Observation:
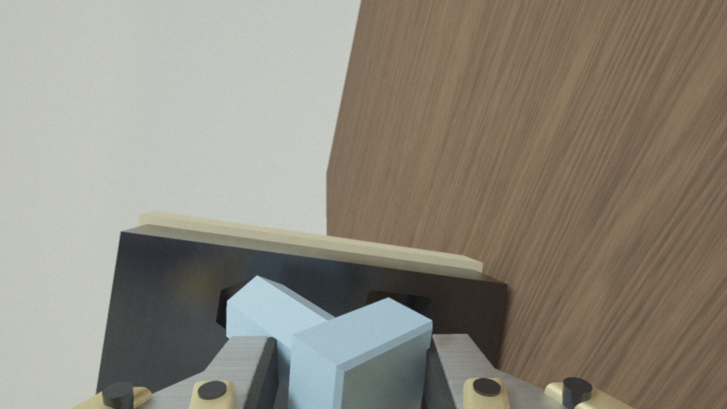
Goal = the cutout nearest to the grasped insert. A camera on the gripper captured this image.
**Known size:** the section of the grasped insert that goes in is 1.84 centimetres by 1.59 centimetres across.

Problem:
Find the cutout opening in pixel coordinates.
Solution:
(246, 309)
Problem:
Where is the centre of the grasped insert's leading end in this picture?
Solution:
(255, 309)
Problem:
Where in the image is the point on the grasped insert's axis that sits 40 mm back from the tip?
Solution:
(369, 392)
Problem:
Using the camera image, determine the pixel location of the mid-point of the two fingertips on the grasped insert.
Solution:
(350, 358)
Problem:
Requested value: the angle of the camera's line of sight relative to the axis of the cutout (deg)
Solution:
14.4°
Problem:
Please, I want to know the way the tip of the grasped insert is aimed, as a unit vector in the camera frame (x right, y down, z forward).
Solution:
[-0.70, -0.26, 0.67]
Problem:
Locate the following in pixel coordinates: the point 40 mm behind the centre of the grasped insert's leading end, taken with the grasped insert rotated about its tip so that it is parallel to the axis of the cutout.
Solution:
(242, 368)
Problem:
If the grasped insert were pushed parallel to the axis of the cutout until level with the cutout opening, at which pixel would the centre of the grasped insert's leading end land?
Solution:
(260, 289)
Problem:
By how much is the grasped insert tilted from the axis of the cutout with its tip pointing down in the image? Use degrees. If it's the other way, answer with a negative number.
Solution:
-13.6
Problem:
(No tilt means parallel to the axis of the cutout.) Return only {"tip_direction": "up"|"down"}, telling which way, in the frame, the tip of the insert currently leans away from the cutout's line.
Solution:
{"tip_direction": "up"}
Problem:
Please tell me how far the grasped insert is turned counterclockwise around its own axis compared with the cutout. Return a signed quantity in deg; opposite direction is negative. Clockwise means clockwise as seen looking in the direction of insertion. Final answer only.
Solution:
10.5
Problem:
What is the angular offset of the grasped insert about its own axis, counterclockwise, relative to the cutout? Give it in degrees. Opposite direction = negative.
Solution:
10.5
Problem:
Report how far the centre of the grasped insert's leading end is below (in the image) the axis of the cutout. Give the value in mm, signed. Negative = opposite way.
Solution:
-6
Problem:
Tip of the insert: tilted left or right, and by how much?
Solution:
Left by 35.5°
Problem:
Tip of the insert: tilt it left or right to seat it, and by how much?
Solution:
Right by 35.5°
